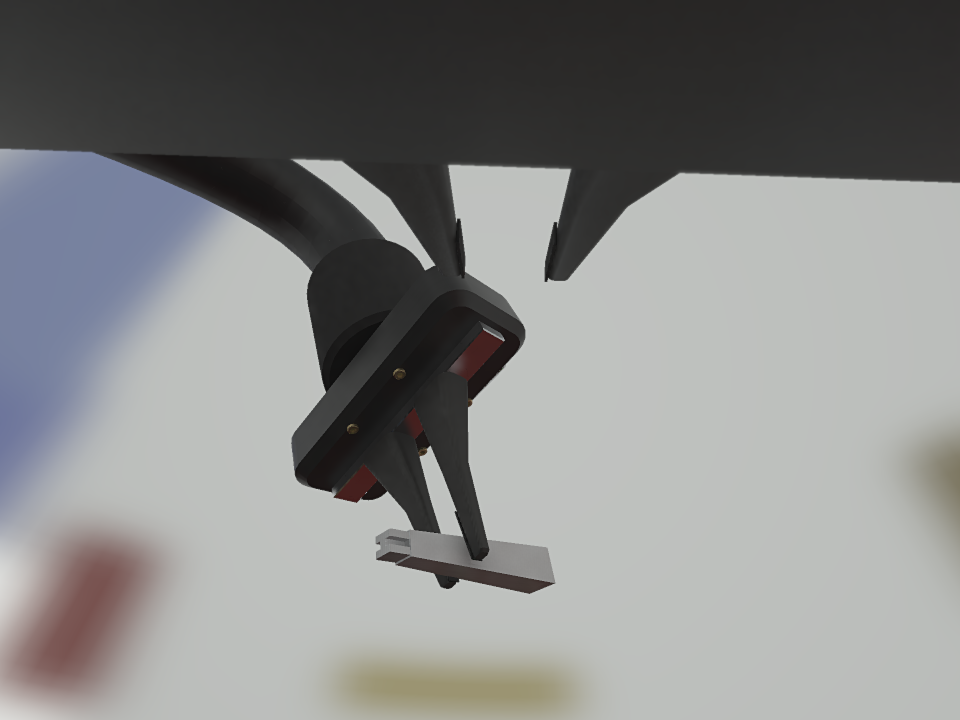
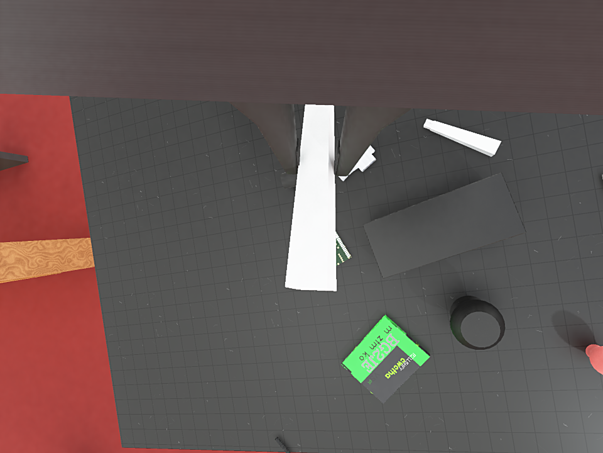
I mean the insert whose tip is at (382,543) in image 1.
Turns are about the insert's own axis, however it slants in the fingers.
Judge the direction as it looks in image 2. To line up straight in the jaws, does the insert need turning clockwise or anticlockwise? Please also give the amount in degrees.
15° clockwise
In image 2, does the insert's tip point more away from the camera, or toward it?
Away
